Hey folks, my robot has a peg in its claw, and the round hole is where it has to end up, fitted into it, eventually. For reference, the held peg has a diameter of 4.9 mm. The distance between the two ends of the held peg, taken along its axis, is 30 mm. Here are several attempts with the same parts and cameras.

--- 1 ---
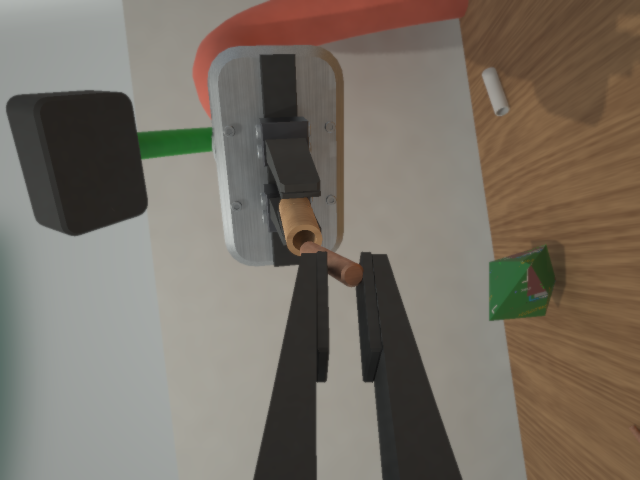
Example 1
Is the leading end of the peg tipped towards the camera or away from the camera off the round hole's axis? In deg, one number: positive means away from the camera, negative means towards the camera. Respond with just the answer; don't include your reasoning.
16.8
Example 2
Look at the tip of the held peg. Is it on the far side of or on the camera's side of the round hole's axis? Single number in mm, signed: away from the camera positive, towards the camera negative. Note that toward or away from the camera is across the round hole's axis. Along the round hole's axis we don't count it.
-3.6
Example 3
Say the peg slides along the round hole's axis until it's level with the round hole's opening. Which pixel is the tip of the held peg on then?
(302, 229)

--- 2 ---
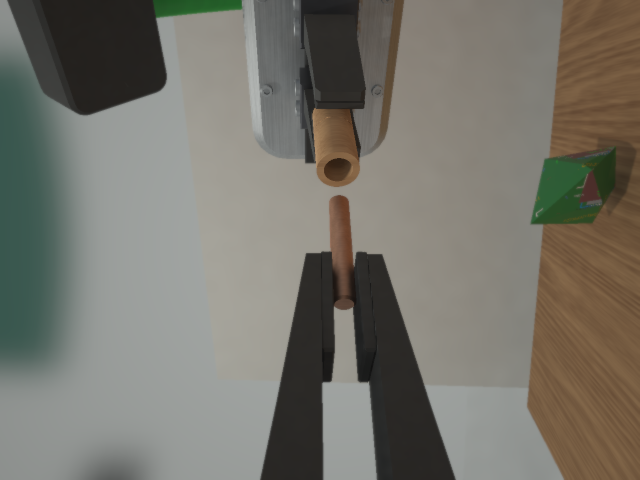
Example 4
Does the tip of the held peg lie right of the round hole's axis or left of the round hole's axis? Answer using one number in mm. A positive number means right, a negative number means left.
-0.8
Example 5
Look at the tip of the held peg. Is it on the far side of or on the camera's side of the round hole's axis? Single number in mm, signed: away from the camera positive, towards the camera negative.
7.3
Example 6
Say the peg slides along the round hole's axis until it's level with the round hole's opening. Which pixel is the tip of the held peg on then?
(337, 193)

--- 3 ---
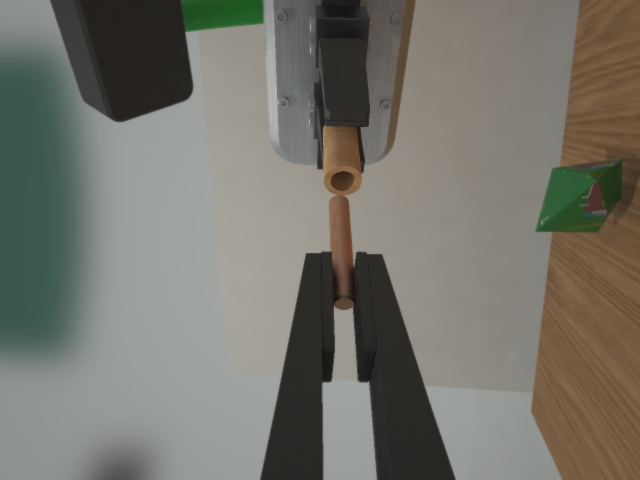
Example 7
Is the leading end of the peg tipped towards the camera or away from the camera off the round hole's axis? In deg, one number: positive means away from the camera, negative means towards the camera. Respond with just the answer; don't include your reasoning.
0.0
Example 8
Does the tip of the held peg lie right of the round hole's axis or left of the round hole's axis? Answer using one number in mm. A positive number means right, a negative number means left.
-1.4
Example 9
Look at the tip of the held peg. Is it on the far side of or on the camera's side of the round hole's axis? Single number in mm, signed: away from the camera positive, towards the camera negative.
-4.2
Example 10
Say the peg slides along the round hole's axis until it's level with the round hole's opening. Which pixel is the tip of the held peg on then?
(337, 169)

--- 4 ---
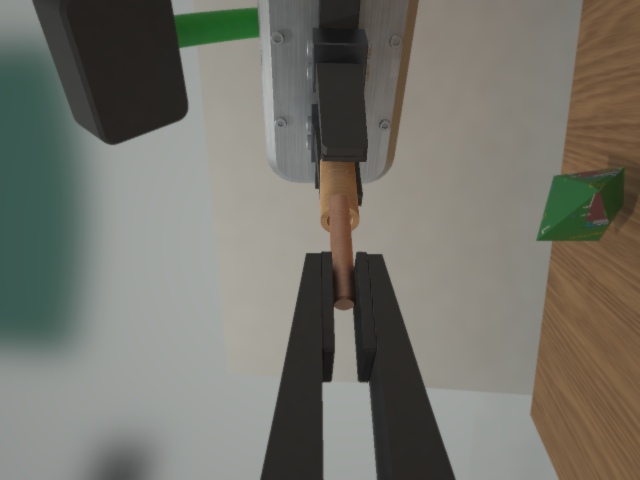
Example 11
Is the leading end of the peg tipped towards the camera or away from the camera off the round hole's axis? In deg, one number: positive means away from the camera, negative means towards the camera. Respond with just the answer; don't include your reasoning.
0.0
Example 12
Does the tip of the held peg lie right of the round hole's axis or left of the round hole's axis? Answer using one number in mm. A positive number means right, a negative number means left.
0.0
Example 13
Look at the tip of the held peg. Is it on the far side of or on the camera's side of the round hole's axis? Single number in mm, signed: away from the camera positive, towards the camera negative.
-9.4
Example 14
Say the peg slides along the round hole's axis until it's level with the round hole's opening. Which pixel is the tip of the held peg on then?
(338, 193)

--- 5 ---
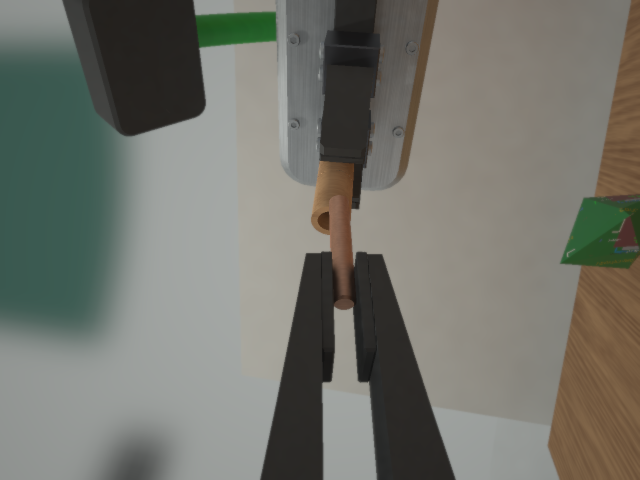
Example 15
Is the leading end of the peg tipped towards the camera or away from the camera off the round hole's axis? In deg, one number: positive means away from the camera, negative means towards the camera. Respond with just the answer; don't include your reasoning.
-0.2
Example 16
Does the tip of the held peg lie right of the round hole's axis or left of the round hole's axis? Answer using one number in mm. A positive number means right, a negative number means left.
1.5
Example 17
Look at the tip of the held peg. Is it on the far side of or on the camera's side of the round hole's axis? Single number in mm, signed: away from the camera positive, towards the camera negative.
-8.0
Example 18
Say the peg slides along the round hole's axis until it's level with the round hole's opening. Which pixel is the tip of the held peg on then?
(339, 198)

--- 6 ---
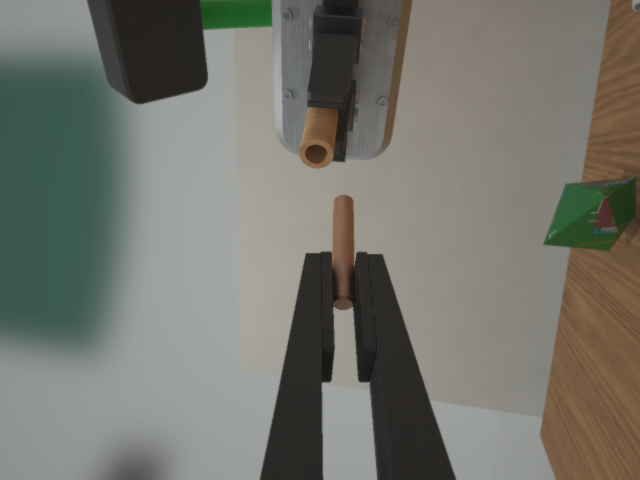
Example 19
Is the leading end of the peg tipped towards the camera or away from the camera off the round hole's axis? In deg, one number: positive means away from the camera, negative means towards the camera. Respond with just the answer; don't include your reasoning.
-2.1
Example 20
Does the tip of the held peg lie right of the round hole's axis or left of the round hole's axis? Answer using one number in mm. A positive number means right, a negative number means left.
8.8
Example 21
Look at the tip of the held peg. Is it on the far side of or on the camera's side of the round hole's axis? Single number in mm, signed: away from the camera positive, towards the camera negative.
-7.1
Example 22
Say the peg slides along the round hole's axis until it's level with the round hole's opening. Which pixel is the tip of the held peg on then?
(348, 137)

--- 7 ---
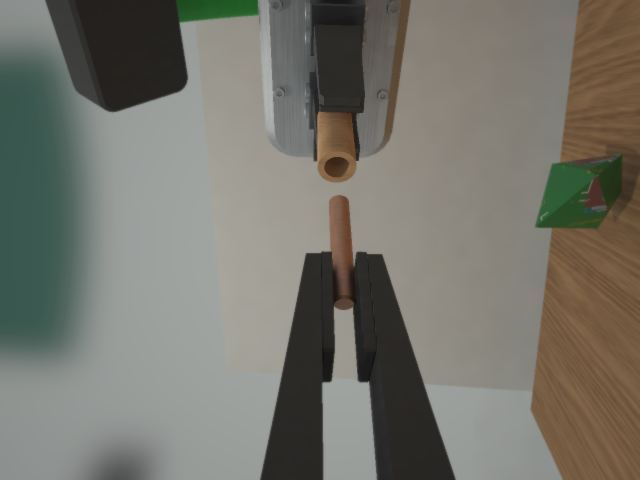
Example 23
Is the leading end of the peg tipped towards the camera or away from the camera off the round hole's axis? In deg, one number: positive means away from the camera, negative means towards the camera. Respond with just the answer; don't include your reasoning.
0.0
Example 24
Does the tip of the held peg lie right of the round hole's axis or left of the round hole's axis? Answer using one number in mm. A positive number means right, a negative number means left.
0.0
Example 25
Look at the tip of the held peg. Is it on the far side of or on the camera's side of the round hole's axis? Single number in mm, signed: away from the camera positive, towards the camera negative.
0.0
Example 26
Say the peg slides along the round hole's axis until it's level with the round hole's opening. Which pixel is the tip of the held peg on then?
(337, 167)

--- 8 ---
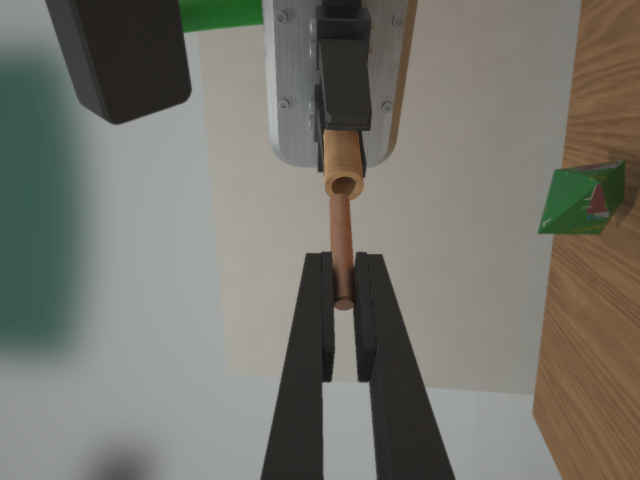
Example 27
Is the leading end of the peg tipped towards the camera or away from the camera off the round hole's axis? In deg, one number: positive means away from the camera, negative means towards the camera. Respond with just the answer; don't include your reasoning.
-1.5
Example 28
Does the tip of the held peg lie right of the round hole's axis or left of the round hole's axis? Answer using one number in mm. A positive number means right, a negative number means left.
-1.4
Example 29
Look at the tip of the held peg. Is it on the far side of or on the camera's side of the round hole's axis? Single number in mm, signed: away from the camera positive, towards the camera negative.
-3.8
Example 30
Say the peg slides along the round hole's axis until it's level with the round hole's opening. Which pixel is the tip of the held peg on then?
(338, 175)
